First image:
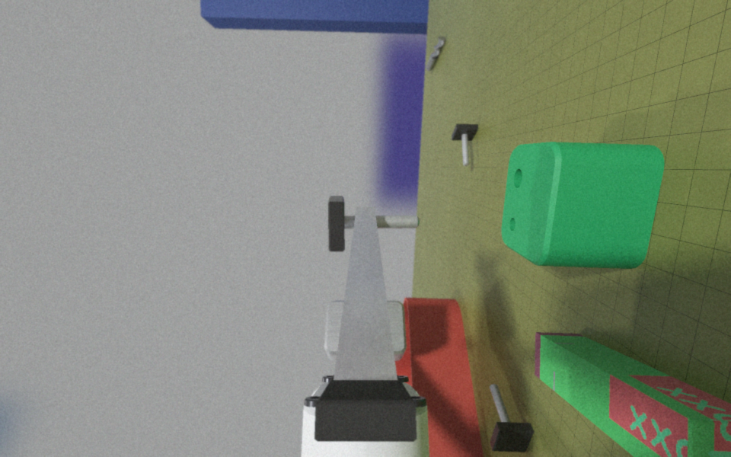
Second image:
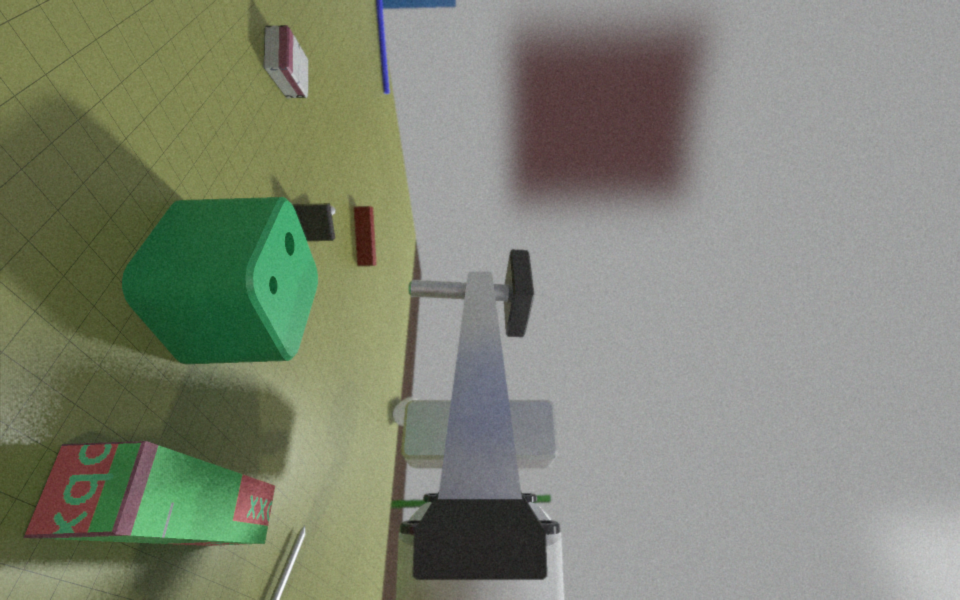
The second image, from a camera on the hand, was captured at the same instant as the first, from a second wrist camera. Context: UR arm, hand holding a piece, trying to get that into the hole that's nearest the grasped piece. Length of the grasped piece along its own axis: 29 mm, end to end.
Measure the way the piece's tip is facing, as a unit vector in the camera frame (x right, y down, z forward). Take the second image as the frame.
[-1.00, -0.05, -0.06]
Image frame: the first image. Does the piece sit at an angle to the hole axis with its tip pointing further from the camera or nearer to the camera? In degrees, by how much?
further, 5.1 degrees
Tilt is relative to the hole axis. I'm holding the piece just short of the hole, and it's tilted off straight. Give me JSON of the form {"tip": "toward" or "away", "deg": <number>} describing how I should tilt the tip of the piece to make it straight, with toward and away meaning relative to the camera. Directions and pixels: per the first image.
{"tip": "toward", "deg": 5.1}
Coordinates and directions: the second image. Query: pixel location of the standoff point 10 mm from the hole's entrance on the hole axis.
(316, 283)
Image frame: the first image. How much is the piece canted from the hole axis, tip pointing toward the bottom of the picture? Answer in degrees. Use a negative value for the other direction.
-2.2
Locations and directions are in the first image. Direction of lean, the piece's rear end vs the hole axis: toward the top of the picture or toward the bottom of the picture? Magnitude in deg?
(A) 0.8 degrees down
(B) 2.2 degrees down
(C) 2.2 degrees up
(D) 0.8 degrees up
B
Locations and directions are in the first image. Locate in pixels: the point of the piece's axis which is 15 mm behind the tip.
(371, 222)
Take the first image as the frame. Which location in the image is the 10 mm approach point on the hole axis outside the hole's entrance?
(481, 223)
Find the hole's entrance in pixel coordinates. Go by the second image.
(273, 285)
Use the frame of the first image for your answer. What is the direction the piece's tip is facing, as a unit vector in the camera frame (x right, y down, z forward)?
[1.00, -0.01, 0.08]
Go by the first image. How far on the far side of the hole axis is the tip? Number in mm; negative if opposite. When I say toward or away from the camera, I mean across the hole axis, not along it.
-2.8
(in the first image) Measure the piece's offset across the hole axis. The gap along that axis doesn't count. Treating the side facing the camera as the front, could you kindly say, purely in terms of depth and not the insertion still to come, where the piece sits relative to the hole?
In front of it
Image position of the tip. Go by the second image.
(408, 288)
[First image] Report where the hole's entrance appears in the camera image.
(512, 224)
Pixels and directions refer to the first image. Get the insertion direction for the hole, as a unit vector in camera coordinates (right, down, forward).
[1.00, 0.03, -0.01]
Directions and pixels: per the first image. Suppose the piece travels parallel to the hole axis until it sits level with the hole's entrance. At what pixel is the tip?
(516, 225)
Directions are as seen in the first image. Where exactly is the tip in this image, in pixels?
(418, 221)
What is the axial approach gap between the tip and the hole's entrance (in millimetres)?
31.3 mm
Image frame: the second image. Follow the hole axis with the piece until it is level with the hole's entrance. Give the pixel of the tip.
(277, 292)
